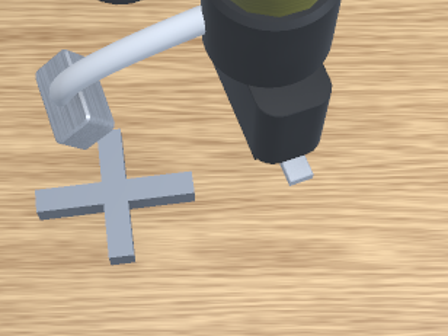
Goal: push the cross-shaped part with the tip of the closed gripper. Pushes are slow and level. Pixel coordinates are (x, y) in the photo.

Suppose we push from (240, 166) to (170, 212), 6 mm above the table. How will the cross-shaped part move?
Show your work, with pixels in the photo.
In the photo, it goes mostly left.
The center of mass is at (115, 195).
The push's line passes below the center of mass.
Pushing left, below the center of mass, turns it clockwise.
Answer: It slides, and turns clockwise by about 10° (seen from above).
